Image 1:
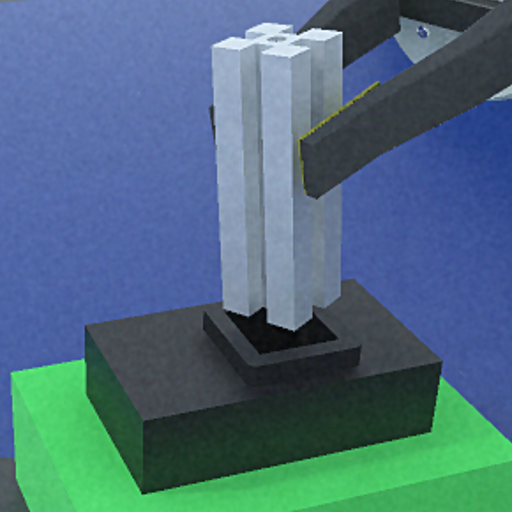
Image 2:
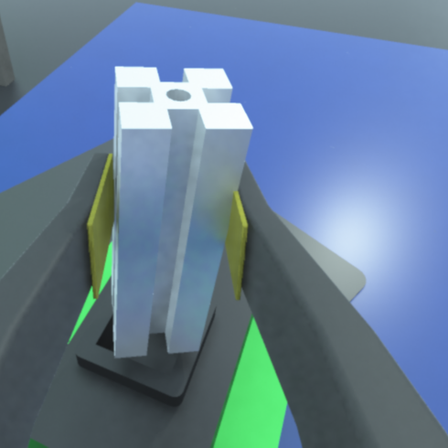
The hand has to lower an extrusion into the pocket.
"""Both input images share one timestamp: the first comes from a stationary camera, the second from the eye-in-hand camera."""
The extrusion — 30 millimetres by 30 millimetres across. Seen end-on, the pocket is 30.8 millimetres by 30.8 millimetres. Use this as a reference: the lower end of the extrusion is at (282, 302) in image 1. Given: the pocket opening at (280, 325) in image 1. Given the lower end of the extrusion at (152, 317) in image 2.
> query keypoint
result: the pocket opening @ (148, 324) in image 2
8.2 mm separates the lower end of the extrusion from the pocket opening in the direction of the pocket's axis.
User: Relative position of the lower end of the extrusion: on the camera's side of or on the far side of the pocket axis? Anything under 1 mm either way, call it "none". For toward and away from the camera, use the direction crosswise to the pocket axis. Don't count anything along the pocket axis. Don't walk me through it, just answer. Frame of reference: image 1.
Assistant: far side
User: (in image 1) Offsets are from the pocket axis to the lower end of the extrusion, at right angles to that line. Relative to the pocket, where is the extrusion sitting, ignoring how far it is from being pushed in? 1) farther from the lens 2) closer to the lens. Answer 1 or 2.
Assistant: 1
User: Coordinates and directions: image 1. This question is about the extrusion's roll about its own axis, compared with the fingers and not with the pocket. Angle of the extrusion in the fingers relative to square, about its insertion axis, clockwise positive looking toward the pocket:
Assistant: -8°
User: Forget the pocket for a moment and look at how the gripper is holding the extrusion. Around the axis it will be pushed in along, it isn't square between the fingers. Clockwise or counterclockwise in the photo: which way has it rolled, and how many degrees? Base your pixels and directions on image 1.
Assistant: counterclockwise, 8 degrees
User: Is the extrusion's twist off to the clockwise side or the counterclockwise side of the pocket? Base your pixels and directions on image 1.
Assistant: counterclockwise
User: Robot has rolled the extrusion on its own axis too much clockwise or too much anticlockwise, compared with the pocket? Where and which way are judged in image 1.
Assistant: anticlockwise
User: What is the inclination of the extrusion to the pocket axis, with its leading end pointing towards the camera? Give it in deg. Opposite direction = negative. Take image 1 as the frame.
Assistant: +1
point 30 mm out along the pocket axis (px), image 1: (286, 251)
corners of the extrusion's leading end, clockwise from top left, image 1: (223, 308), (270, 276), (340, 295), (294, 330)
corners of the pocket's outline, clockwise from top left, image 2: (131, 282), (198, 306), (169, 375), (95, 344)
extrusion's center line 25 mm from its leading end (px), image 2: (157, 275)
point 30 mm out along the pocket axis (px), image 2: (147, 279)
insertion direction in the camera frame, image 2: [-0.01, 0.76, 0.65]
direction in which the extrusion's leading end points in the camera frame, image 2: [-0.09, 0.78, 0.62]
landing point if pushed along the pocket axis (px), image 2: (153, 329)
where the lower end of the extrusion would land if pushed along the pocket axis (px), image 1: (280, 322)
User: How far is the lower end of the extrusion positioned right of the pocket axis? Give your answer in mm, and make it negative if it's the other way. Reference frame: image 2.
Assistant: +2
